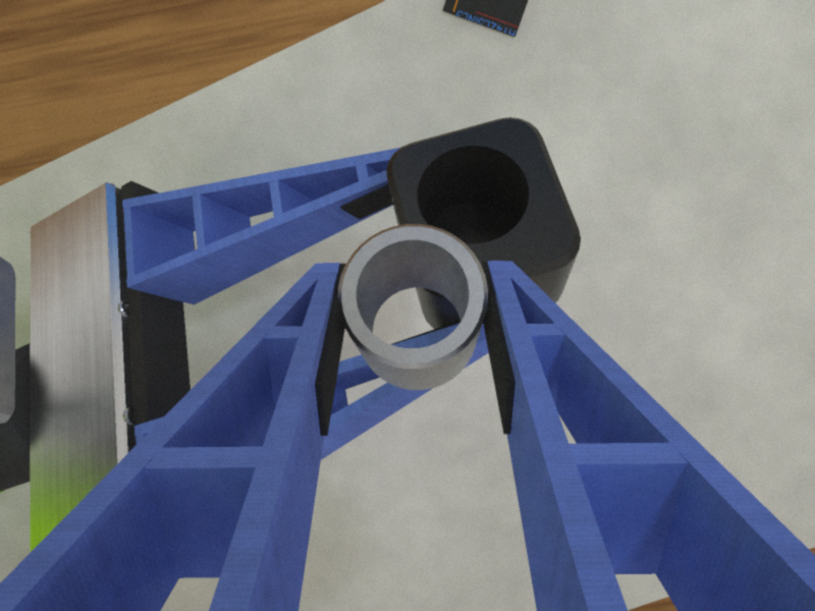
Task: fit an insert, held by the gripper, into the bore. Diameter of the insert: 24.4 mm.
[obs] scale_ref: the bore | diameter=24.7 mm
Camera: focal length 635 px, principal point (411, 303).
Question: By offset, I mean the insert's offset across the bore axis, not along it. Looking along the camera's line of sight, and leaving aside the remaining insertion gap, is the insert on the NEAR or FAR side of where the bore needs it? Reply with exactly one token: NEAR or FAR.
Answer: NEAR
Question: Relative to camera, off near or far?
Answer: Near
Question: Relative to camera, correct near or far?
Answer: Far
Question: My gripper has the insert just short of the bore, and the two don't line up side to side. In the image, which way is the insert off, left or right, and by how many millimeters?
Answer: Left, 14.2 mm
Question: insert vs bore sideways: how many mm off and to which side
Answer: 14.2 mm, left
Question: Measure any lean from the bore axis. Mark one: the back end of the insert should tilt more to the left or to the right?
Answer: left
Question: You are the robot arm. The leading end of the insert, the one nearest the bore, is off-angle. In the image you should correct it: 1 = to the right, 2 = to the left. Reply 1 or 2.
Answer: 1
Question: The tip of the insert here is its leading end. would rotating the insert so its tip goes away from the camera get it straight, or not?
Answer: no
